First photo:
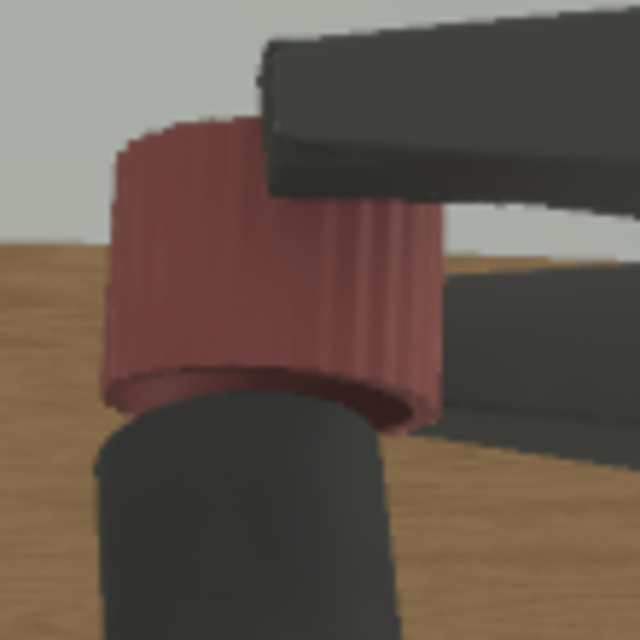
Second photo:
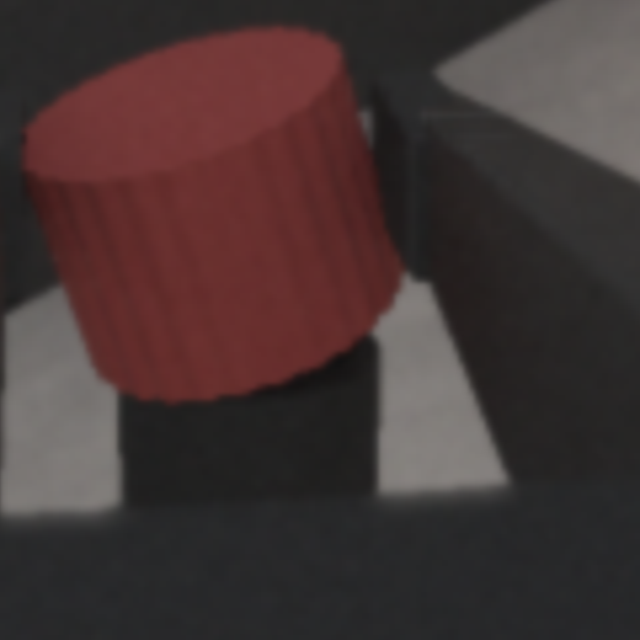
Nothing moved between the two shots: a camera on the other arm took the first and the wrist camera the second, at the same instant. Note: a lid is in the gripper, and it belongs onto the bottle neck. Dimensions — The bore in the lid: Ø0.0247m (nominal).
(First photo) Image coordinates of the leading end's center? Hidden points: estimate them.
(268, 406)
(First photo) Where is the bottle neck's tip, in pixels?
(237, 455)
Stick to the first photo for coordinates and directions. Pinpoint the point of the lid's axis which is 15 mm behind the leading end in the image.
(277, 237)
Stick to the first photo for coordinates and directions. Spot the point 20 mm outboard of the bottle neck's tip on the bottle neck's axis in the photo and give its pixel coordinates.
(220, 252)
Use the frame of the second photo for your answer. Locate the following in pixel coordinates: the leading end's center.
(246, 311)
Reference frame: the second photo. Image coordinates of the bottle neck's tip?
(247, 345)
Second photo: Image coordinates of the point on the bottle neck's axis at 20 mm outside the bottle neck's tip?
(243, 132)
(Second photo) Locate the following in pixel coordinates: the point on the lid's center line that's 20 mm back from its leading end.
(180, 110)
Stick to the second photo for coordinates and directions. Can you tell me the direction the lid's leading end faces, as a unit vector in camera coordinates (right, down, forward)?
[0.32, 0.91, 0.27]
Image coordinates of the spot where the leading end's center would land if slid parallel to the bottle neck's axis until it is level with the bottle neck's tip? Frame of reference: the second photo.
(247, 357)
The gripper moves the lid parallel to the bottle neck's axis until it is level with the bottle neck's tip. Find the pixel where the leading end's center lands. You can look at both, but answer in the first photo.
(273, 453)
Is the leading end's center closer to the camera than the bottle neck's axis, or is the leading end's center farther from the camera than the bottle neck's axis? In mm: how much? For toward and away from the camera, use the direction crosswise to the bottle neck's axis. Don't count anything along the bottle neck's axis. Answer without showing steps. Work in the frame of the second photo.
closer, 3.0 mm
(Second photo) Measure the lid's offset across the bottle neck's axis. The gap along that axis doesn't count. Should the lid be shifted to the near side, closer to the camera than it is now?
No
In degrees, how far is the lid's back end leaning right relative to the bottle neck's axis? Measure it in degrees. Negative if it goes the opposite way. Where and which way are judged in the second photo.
-15
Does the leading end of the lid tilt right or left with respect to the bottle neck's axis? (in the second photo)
right
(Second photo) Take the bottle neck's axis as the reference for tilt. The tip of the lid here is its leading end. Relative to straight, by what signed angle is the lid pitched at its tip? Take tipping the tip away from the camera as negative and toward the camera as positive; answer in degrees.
-7°
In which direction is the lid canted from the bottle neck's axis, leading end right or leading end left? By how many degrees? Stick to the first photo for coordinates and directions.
left, 8°
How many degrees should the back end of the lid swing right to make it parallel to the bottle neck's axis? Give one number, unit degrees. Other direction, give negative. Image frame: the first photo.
-8
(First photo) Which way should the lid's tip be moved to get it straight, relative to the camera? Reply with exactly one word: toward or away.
toward
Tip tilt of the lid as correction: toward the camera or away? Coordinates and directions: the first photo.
As correction, the tip should be tilted 15° toward the camera.
